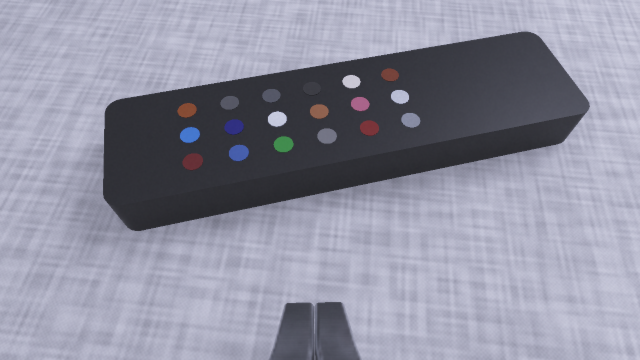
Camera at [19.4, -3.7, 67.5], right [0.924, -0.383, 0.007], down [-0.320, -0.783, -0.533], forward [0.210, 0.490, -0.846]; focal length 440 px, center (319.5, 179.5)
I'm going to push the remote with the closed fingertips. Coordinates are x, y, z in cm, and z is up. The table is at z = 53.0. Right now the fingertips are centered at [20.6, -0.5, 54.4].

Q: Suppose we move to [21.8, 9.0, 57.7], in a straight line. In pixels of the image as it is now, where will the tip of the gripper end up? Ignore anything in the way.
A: [241, 19]

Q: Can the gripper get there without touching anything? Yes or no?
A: Yes
